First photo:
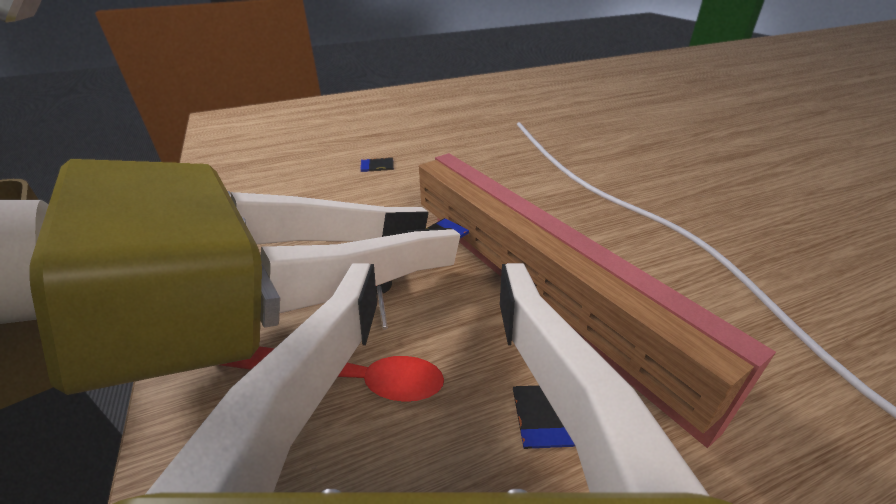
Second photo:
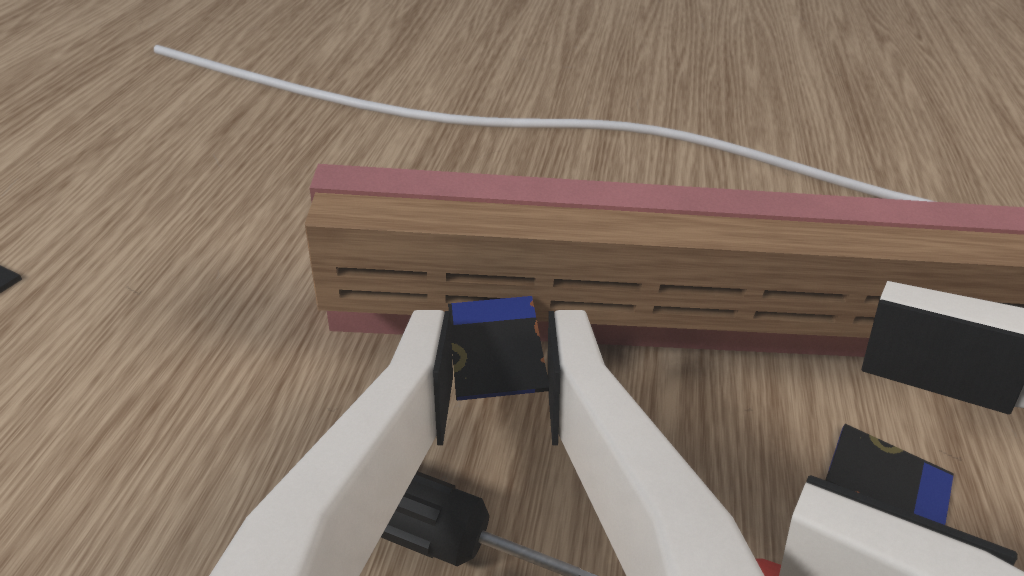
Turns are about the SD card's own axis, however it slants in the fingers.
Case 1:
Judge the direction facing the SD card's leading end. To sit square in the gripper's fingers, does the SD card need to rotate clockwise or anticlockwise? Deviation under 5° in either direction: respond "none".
none
